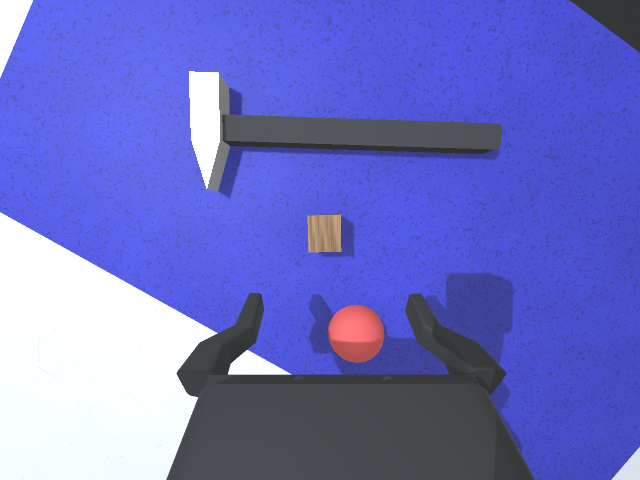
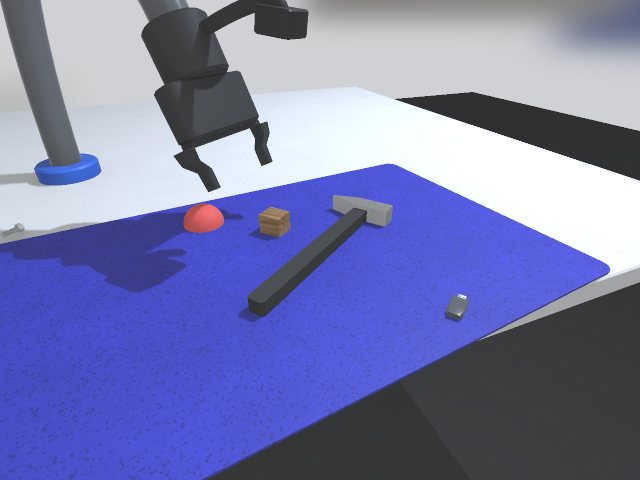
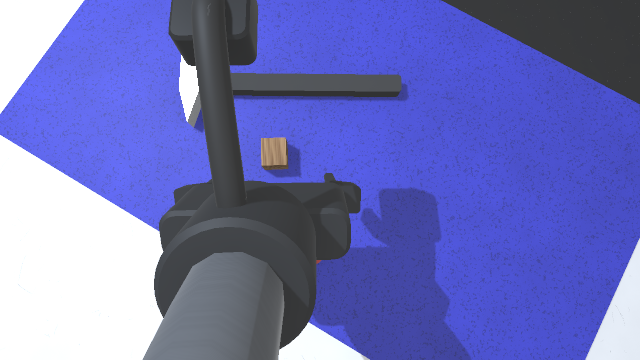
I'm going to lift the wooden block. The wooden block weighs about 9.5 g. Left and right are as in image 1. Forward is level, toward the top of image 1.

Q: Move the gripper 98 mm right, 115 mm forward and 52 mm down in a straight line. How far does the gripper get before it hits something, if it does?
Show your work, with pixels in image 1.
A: Path of the gripper's tip: (335, 303) to (463, 128)
Height above the table: 65 mm to 13 mm
After 147 mm, a finger hits the hammer at (396, 146).
Answer: About 147 mm
